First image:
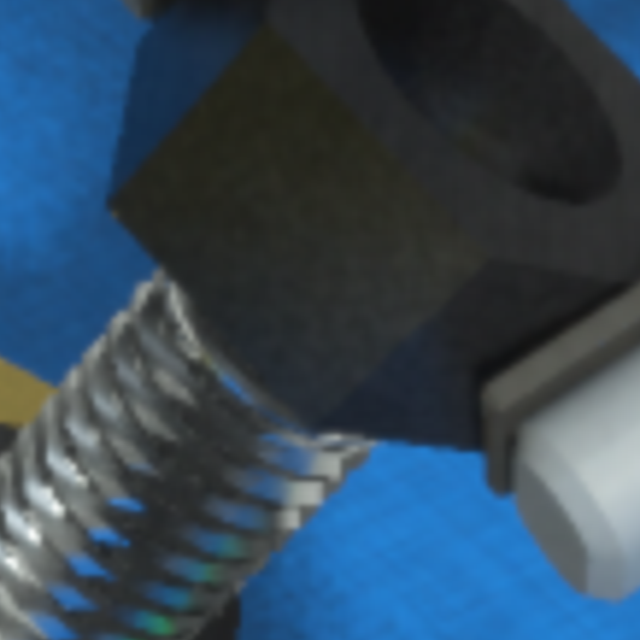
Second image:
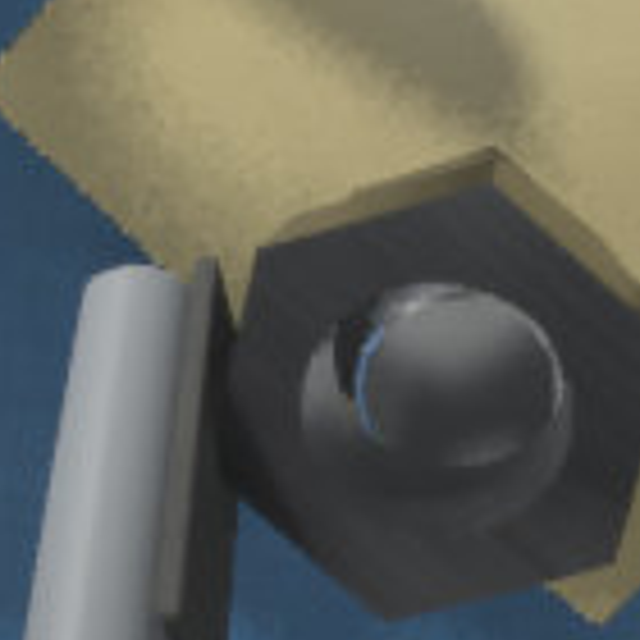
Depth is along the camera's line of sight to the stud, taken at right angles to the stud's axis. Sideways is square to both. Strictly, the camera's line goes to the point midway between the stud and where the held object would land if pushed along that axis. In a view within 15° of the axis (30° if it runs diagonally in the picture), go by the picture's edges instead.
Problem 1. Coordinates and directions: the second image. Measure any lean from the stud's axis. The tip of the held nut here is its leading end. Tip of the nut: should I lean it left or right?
Left.
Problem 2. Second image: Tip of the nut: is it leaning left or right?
Right.
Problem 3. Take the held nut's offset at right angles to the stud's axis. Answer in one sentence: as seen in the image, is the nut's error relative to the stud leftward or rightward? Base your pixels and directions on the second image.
Its error is leftward.
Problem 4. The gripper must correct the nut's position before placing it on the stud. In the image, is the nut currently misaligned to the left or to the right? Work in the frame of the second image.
To the left
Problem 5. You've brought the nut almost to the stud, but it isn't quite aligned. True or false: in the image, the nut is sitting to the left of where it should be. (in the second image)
True
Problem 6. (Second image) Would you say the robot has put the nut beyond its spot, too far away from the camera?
No
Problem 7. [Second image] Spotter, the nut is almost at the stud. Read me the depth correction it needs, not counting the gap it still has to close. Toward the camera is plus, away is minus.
-5.8 mm
